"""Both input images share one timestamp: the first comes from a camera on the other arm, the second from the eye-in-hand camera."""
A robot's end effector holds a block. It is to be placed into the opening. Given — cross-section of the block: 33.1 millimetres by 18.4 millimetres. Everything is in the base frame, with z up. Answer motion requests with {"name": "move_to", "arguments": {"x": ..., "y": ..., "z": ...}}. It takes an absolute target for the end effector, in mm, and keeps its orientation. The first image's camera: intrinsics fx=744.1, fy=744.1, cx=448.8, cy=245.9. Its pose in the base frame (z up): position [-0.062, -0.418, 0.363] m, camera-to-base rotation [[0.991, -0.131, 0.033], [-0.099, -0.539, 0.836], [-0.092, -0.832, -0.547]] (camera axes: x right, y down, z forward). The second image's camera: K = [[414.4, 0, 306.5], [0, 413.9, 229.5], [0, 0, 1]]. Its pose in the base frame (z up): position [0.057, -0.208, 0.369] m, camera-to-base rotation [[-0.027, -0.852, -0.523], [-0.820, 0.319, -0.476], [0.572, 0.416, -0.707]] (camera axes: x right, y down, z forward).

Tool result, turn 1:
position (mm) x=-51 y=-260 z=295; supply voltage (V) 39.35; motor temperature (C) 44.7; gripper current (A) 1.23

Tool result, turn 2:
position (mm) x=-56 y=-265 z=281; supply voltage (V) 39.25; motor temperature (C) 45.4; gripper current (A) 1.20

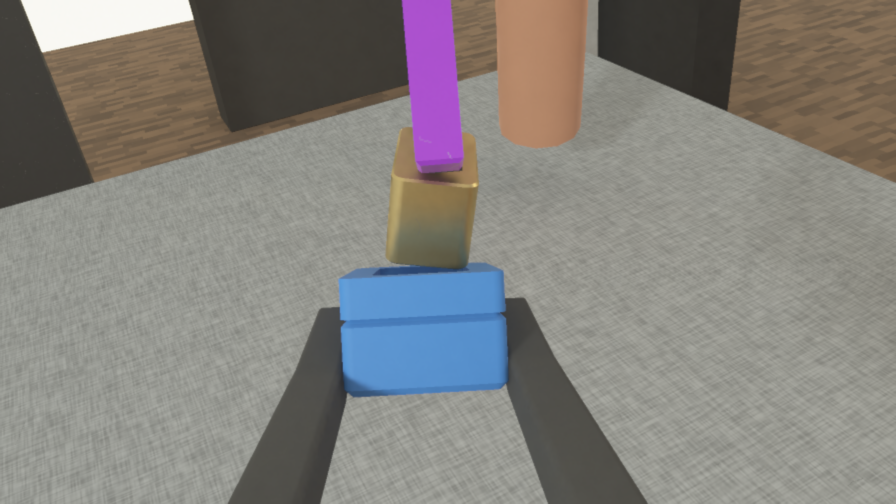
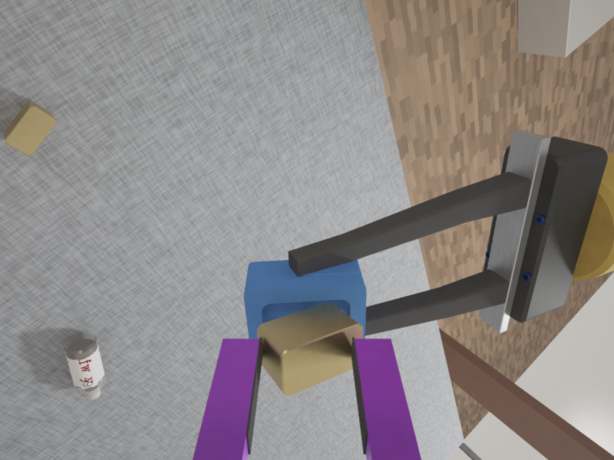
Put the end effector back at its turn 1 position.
{"name": "move_to", "arguments": {"x": -51, "y": -260, "z": 295}}

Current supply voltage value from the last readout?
39.25 V
